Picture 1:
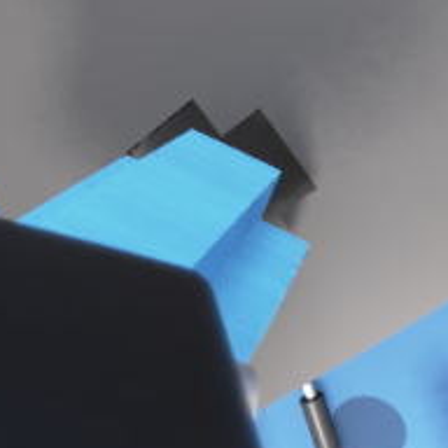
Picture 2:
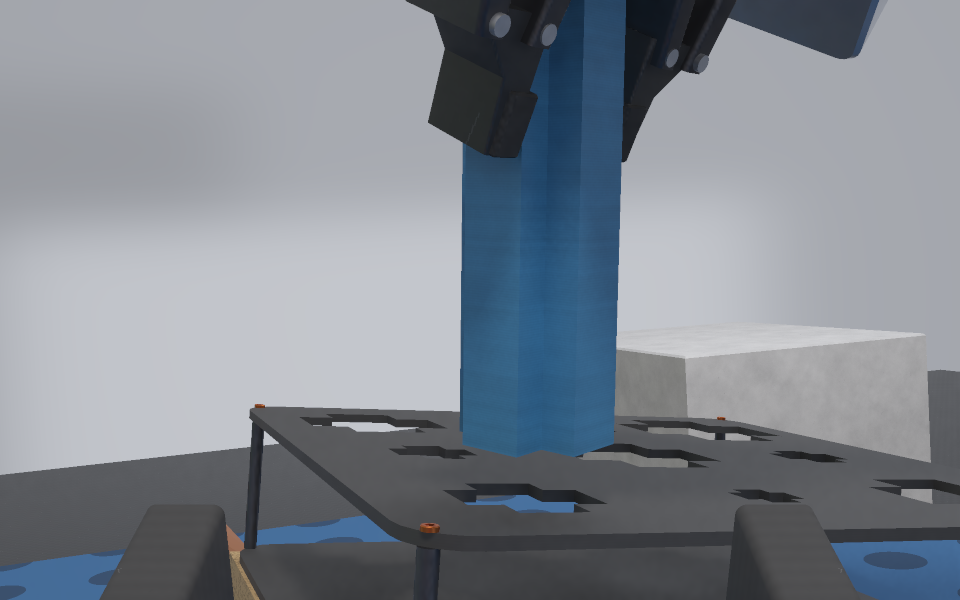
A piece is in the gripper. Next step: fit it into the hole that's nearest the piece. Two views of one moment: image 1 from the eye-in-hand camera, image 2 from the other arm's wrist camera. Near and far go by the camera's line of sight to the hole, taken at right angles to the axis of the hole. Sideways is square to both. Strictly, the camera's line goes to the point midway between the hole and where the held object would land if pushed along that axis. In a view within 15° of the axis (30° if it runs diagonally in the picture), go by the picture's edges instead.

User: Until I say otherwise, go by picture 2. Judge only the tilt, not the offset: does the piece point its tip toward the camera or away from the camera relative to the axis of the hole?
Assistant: away
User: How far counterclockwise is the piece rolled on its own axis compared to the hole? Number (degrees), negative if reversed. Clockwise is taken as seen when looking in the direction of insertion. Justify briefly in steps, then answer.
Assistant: Across its tip, its midline runs from (480, 425) to (594, 450)
Matched to the hole, that would run from (508, 421) to (565, 455)
So it's rolled about 29° counterclockwise
So: 29
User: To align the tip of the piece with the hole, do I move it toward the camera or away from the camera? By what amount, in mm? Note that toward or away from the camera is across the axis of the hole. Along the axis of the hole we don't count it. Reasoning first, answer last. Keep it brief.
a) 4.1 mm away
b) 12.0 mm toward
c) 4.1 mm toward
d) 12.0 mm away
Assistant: Picture 2: tip at (535, 437), hole at (524, 496)
Picture 1: tip at (200, 237), hole at (213, 202)
Let g be the gap along the axis, d the offset away from picture 2's camera, and s the offset to the right in picture 2
s ≈ 1.6 mm
In picture 2 it looks 14.5 mm out along the axis: 0.98 g + 0.18 d = 14.5
In picture 1 it looks 4.4 mm across the axis (down is positive): -0.96 d + 0.27 s = 4.4
Solving: g = 15.6 mm, d = -4.1 mm
So: a
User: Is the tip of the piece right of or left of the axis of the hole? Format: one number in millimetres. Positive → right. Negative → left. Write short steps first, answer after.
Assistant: Tip at (535, 437), hole at (524, 496)
Gap along the axis ≈ 15.5 mm
Pushed straight in, it lands at (530, 500)
Its miss has a component of 6.6 px right
Scale that way ≈ 4.06 px/mm
Offset = 6.6 / 4.06 = 1.6 mm
So: 1.6
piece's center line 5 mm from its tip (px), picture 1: (190, 247)
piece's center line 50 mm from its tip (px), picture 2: (538, 232)
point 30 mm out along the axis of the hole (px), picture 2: (532, 376)
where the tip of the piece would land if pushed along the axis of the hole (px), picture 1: (226, 221)
